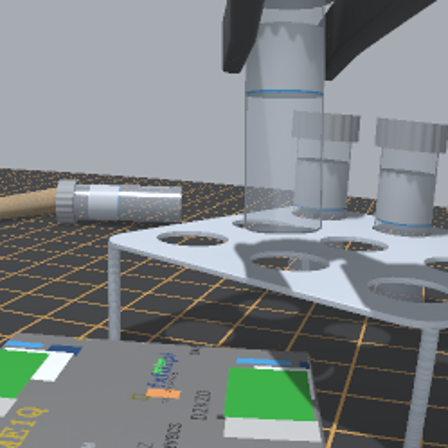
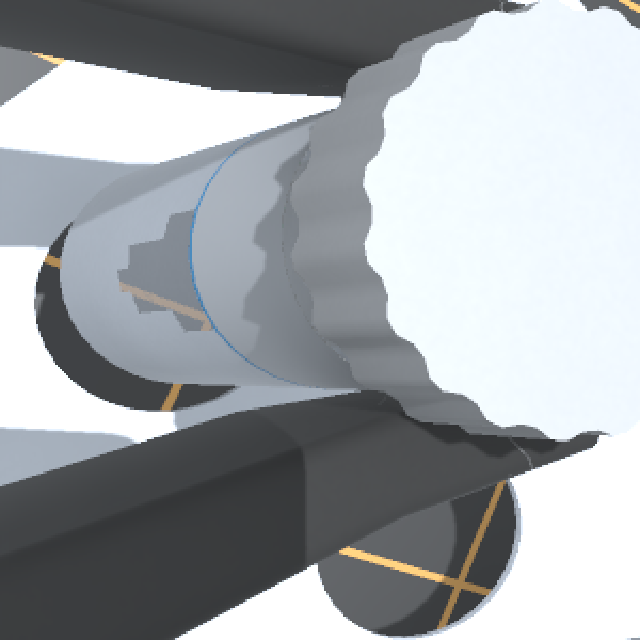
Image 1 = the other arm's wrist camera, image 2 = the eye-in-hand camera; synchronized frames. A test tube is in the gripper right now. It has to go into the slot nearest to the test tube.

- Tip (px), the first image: [283, 229]
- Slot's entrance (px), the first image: [290, 260]
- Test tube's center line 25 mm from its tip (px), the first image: [283, 161]
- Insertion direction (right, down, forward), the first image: [-0.07, 0.96, 0.27]
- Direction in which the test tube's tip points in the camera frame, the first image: [-0.01, 0.98, 0.20]
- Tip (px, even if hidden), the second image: [187, 273]
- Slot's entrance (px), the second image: [168, 299]
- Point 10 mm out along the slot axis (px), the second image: [185, 300]
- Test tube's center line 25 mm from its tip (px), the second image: [256, 263]
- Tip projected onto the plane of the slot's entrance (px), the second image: [166, 273]
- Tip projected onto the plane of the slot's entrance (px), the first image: [280, 260]
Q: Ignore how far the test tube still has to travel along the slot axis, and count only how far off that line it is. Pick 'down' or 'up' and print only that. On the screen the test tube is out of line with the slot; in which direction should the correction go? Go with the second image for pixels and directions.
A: down
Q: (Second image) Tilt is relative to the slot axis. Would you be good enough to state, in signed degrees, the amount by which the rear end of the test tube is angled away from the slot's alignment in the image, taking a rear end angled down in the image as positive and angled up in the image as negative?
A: -2°
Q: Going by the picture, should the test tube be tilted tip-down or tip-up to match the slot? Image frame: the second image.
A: tip-up
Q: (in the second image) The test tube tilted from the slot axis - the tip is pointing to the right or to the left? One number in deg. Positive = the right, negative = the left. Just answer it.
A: -5
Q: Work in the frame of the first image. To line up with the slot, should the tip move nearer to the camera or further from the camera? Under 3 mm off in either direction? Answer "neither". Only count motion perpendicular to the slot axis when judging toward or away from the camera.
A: neither
